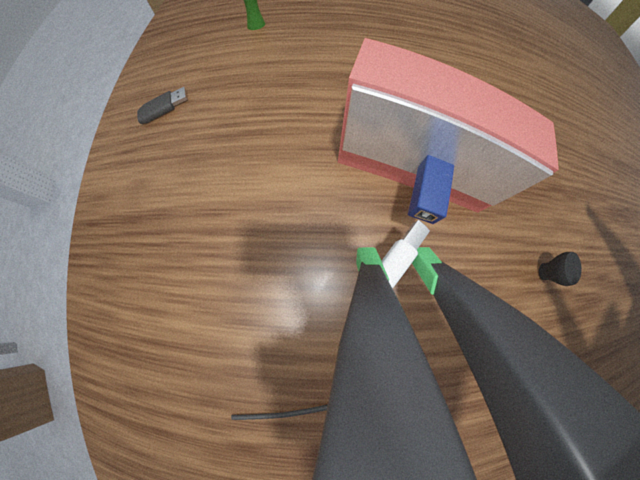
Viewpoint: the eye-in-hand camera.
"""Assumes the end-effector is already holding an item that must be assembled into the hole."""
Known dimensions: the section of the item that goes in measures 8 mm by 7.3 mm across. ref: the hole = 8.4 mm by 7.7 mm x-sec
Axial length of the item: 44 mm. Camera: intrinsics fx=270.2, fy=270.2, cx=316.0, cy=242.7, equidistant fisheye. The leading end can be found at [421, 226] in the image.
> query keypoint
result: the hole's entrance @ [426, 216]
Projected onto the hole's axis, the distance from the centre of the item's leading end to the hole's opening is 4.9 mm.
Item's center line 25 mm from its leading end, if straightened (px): [408, 280]
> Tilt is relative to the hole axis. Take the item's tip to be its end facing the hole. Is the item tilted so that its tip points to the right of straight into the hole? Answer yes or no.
yes
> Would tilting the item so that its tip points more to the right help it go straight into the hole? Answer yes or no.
no
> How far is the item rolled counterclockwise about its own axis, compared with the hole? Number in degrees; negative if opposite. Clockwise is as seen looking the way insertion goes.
0
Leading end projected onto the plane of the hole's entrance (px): [424, 216]
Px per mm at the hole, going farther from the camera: 0.8
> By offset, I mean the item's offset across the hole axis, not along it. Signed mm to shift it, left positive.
-1.0 mm
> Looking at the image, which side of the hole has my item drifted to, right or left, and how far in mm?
Left, 1.0 mm
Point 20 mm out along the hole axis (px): [416, 258]
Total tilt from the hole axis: 21°
